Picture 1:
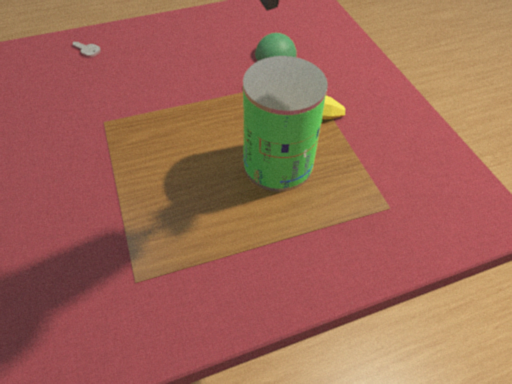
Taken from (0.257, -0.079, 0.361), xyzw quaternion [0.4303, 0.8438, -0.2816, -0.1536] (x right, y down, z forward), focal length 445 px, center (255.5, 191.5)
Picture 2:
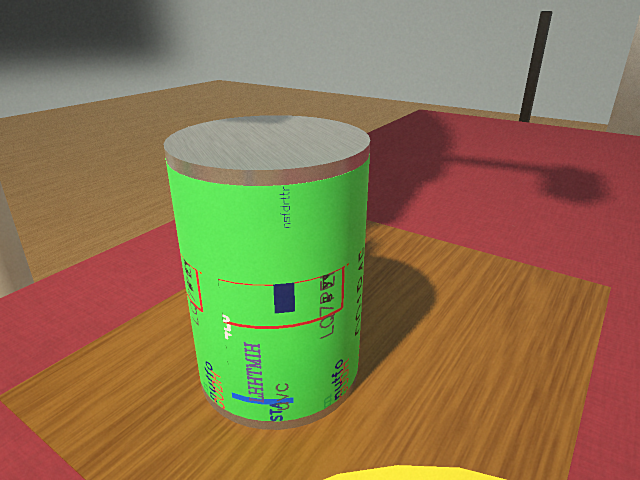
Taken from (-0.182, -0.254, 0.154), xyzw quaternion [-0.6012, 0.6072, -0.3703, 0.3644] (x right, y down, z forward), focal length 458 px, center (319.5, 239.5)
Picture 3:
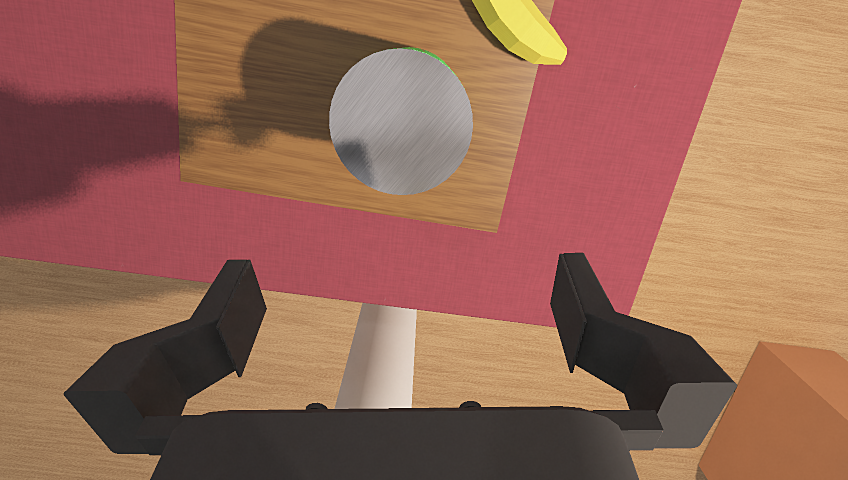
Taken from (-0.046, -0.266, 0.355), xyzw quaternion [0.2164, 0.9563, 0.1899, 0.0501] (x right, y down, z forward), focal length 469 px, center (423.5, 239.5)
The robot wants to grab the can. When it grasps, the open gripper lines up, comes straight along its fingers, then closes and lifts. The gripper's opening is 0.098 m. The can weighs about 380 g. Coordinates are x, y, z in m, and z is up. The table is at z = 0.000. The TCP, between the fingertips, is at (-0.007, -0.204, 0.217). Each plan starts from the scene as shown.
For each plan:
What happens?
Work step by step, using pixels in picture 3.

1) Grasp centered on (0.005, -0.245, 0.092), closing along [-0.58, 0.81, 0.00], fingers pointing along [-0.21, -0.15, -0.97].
Open fingertips: (280, 79) and (440, 166)
Their height above the table: 0.092 m
Way in: a finger hits the can at (435, 186).
Answer: A finger hits the can on the way in.

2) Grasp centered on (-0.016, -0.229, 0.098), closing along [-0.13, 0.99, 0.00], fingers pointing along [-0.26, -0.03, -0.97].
Open fingertips: (356, 55) and (455, 208)
Their height above the table: 0.098 m
Way in: clear.
The fingers overlap it by 0.016 m from their tips.
Width at the pads: 0.073 m
Once gripped, the pads press on it head-on.
Weight: about 380 g
Center of mass: (406, 111)
The pads can hold that.
Answer: It's held firmly, and lifts cleanly.

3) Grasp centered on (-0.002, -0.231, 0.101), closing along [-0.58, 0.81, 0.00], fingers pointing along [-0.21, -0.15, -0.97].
Open fingertips: (302, 99) and (463, 186)
Their height above the table: 0.101 m
Way in: clear.
The fingers overlap it by 0.013 m from their tips.
Width at the pads: 0.072 m
Once gripped, the pads press on it about 5° from head-on.
Weight: about 380 g
Center of mass: (406, 111)
The pads can hold that.
Answer: It's held firmly, and lifts cleanly.

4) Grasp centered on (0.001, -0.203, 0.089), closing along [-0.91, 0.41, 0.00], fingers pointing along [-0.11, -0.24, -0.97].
Open fingertips: (321, 188) and (488, 184)
Their height above the table: 0.089 m
Way in: clear.
The fingers overlap it by 0.020 m from their tips.
They meet a corner or a slope.
That's too steep for friction to hold.
Answer: It slips out as the fingers close.

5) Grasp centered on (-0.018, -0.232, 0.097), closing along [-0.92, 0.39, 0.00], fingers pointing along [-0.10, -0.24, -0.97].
Open fingertips: (321, 132) and (501, 125)
Their height above the table: 0.097 m
Way in: clear.
The fingers overlap it by 0.016 m from their tips.
Width at the pads: 0.073 m
Once gripped, the pads press on it head-on.
Weight: about 380 g
Center of mass: (406, 111)
The pads can hold that.
Answer: It's held firmly, and lifts cleanly.

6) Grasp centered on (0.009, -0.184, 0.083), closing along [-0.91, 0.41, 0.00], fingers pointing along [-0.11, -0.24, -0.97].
Open fingertips: (327, 218) and (486, 214)
Their height above the table: 0.083 m
Way in: clear.
Between the pads: nothing. They close 0.012 m to the side of it.
Answer: The fingers miss it, and close on air.
